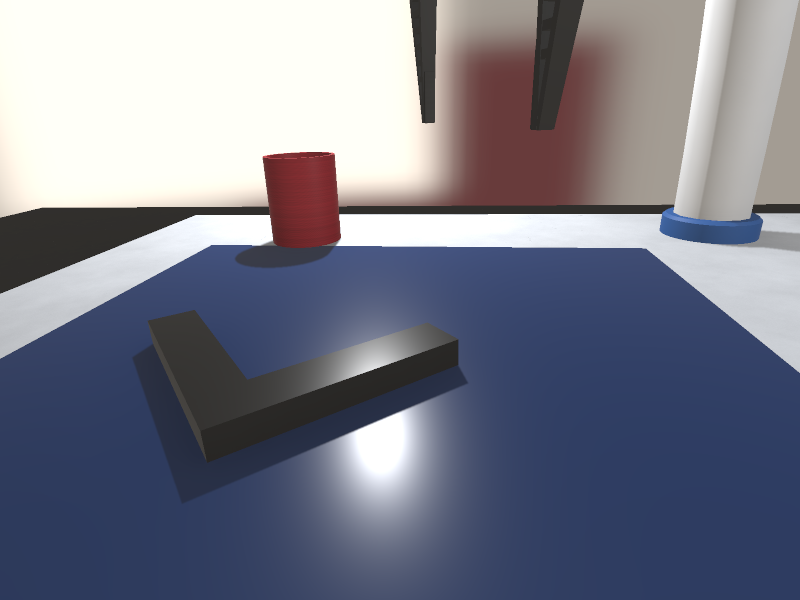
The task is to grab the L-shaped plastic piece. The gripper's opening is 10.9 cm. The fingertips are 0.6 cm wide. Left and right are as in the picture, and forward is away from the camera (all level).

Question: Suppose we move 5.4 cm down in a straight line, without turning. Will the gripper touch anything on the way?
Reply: No
